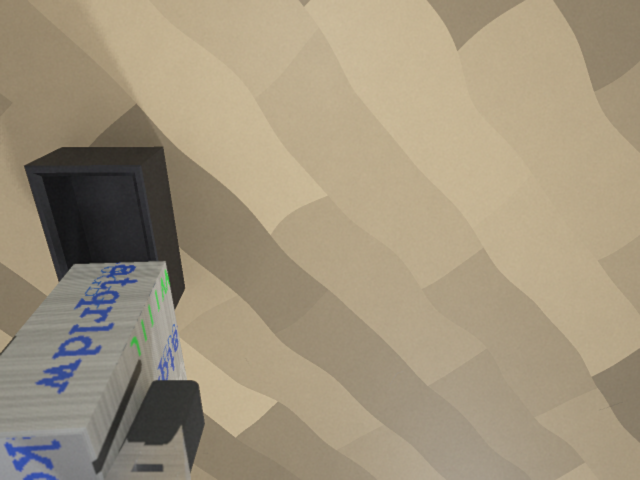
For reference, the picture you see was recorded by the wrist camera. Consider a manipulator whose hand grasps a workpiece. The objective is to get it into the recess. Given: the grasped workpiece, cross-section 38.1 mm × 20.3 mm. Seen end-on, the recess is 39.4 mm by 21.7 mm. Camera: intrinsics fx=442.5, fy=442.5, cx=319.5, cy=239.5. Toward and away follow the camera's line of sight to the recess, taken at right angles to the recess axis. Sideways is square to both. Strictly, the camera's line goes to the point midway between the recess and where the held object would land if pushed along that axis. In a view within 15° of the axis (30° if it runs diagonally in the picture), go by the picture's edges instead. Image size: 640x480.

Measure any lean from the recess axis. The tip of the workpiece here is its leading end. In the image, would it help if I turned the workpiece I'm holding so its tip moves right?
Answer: Yes

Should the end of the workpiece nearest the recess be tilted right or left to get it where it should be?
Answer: right

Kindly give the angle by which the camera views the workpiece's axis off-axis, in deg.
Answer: 41.5

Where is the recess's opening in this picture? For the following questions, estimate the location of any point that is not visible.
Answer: [102, 251]

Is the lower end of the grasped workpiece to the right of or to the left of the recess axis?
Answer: Right

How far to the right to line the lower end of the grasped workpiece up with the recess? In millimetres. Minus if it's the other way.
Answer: -17.6

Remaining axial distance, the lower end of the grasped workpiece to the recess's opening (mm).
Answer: 11.8 mm

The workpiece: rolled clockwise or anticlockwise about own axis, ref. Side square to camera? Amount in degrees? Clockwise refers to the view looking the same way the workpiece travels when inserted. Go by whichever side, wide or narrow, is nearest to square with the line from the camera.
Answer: 29.3° anticlockwise

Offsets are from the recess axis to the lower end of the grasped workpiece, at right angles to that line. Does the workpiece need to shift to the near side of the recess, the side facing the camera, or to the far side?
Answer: near

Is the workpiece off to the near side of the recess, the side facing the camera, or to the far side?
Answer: far

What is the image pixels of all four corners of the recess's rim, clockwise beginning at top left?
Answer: [38, 177], [130, 177], [156, 314], [78, 314]

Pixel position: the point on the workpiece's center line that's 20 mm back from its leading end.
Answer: [108, 388]

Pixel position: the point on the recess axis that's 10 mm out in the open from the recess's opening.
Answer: [84, 270]

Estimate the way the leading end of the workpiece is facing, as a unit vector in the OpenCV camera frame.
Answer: [-0.07, -0.46, 0.89]

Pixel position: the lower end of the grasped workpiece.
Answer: [136, 327]

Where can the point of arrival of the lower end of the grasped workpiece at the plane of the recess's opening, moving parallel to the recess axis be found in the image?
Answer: [151, 301]
